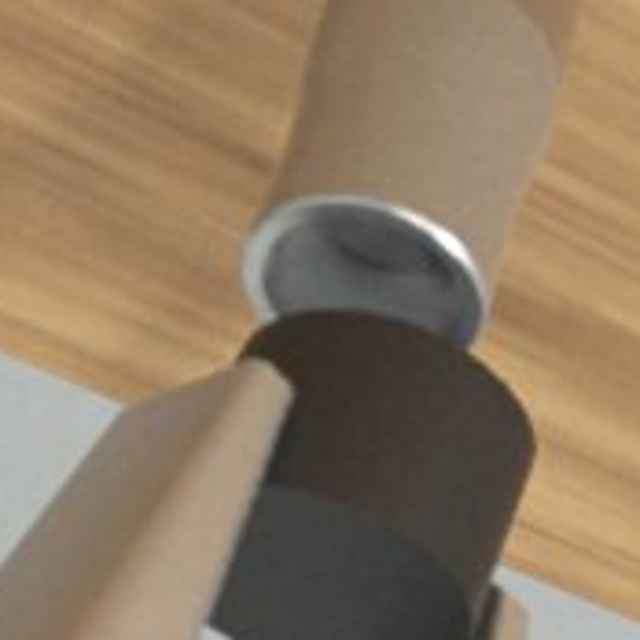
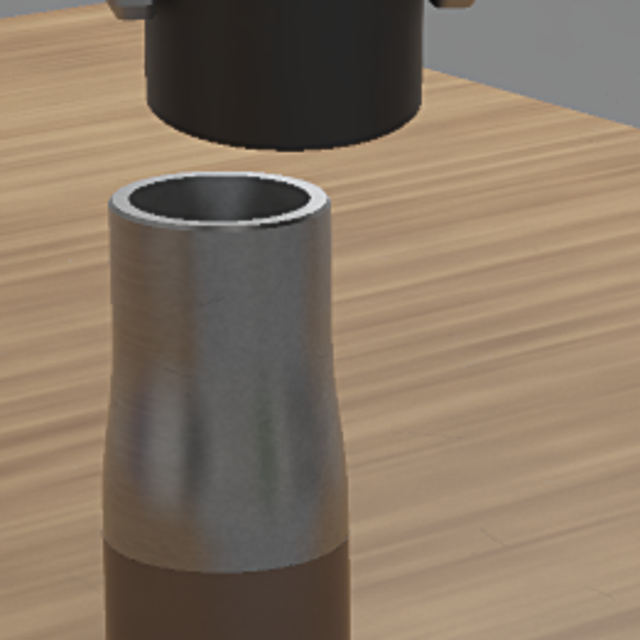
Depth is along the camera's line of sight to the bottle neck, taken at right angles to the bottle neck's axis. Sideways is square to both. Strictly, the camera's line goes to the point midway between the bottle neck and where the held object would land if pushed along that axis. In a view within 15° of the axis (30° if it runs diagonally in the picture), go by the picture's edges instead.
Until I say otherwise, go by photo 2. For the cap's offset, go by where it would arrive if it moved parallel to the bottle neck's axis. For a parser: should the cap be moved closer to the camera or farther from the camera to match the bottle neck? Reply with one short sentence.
It should be moved closer to the camera.

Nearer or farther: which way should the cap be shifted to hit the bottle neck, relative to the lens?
Nearer

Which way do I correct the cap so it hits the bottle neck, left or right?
left

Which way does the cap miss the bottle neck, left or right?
right

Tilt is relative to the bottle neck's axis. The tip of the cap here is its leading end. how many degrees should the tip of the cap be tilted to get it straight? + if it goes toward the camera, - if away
+8°

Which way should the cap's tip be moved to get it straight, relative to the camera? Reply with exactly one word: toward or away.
toward
